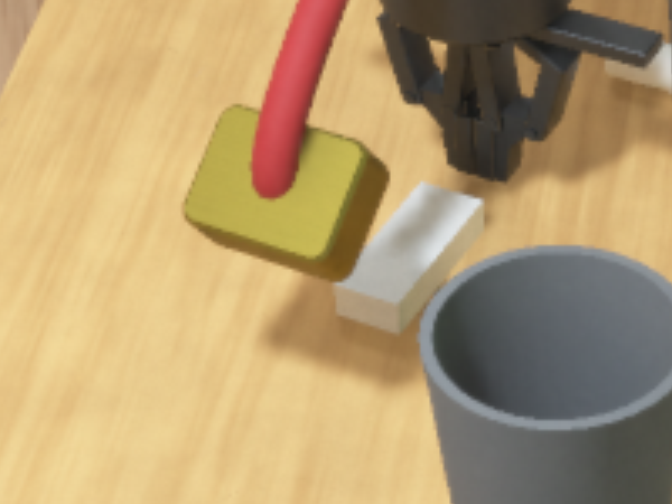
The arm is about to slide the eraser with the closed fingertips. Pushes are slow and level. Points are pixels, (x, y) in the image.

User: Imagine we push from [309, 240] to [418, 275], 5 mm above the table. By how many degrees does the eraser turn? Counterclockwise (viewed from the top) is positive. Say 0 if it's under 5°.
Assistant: 32
